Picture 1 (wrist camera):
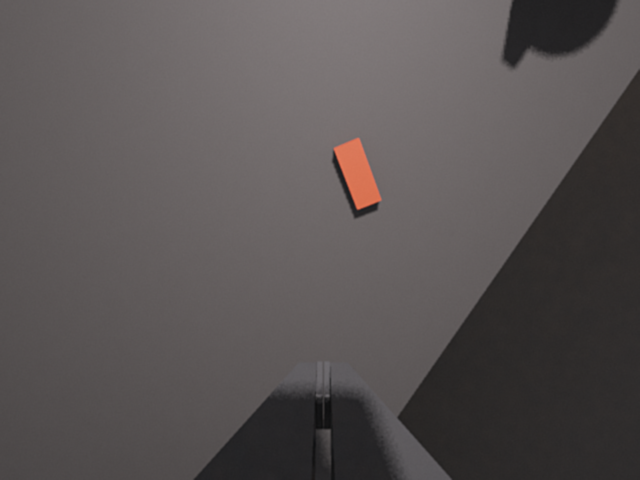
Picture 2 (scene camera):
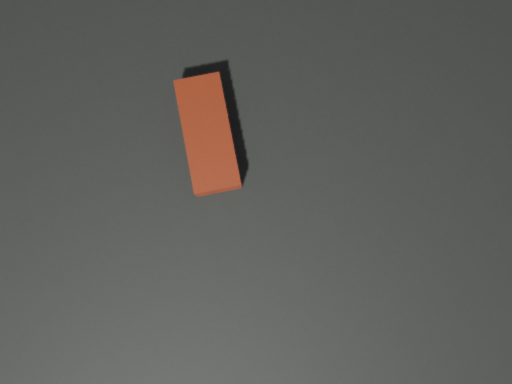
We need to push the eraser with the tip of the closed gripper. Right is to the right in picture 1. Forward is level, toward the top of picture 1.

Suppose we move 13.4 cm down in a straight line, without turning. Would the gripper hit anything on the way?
No.
